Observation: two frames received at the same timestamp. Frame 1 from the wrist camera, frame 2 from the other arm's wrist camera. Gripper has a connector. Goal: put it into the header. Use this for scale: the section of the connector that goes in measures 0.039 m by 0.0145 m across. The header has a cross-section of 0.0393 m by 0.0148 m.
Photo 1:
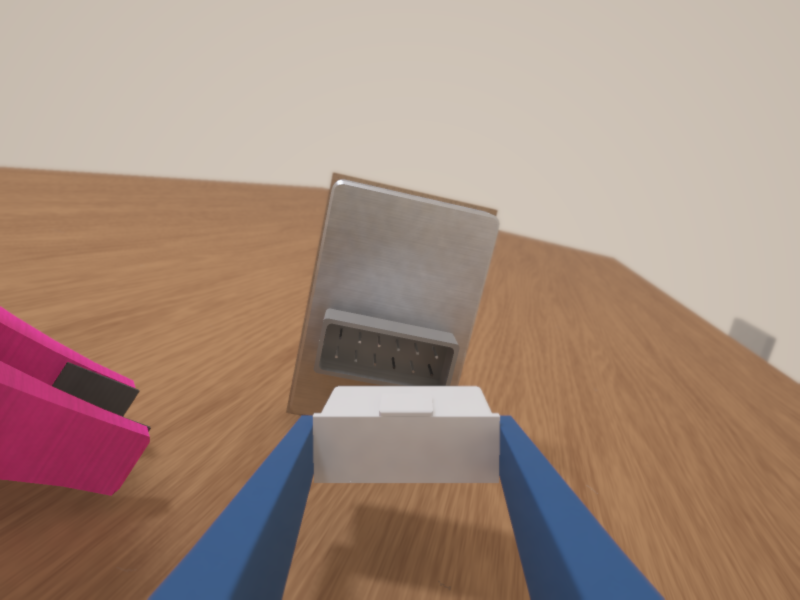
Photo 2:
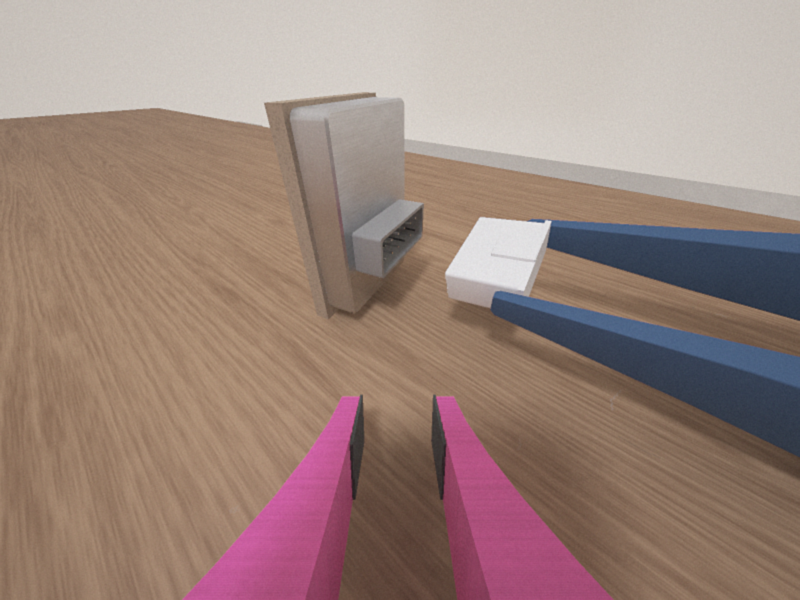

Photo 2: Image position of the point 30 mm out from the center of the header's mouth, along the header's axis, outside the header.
(473, 252)

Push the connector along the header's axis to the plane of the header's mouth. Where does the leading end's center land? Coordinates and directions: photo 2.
(410, 244)

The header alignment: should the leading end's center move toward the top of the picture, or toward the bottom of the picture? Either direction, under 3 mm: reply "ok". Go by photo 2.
ok

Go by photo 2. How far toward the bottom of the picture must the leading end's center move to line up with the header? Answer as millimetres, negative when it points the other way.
-2

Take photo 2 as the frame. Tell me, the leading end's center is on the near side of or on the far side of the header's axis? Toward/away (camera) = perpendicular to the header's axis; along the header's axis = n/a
far side

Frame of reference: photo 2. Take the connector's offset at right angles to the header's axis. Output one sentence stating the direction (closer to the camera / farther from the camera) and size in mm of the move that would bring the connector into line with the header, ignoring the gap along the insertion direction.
Move it 8 mm closer to the camera.

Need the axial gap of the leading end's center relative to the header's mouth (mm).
26 mm

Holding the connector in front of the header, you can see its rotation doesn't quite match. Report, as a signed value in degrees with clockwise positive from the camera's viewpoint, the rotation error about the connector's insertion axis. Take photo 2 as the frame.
-13 degrees

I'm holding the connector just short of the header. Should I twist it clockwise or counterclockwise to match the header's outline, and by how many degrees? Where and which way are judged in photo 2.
Clockwise, 13 degrees.

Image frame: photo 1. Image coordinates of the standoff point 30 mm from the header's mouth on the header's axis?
(390, 395)

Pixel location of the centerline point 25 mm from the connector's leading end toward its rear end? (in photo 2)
(526, 266)

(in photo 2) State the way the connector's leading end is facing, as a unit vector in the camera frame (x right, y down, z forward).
[-0.84, -0.24, 0.49]

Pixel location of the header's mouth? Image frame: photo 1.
(386, 358)

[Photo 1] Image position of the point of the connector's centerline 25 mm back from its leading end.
(406, 444)

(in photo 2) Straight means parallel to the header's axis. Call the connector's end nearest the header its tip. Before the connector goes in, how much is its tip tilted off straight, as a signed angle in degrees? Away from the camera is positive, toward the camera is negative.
+8°

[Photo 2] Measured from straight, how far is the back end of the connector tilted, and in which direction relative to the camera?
8°, toward the camera

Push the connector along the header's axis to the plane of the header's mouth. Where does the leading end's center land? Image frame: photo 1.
(401, 379)

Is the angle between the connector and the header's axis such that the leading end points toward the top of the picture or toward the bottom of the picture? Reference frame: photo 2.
down

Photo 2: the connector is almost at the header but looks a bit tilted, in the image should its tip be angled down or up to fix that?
its tip should be angled up.

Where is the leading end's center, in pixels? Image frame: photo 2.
(465, 255)

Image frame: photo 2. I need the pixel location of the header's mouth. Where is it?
(404, 238)

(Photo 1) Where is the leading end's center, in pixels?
(407, 413)

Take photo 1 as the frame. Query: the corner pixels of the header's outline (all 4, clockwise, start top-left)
(327, 322), (455, 348), (443, 393), (318, 369)

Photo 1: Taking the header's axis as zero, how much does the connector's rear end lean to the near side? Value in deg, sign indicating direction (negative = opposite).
8

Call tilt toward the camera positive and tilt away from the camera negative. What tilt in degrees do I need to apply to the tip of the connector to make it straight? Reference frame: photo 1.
+8°
